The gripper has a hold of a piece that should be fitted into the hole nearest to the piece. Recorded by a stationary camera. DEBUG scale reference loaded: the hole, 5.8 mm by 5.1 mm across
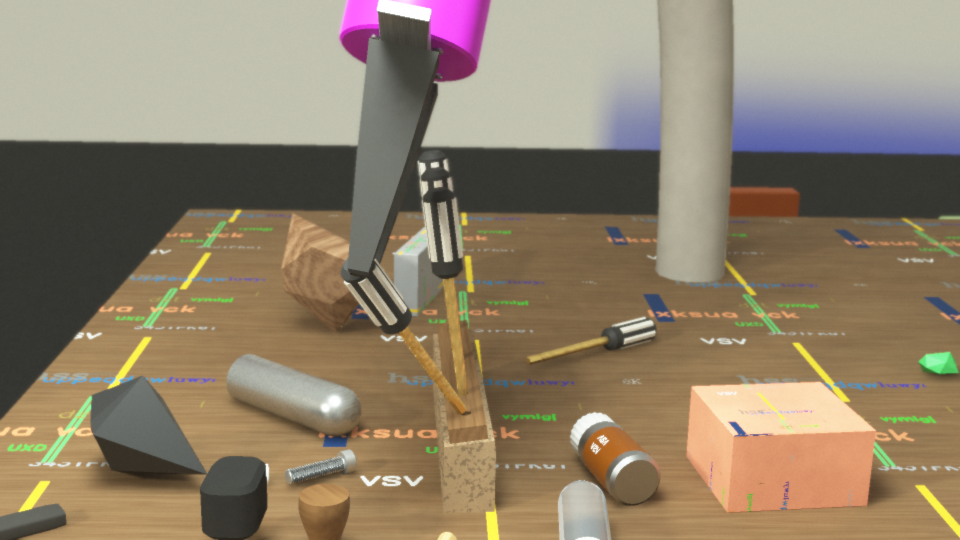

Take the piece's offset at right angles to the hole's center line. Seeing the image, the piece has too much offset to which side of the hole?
The left
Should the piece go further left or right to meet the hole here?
right
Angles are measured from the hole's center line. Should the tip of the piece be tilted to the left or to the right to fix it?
The tip should be tilted to the left.
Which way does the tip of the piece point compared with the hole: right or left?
Right
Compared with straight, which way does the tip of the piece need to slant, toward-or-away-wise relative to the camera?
Toward the camera
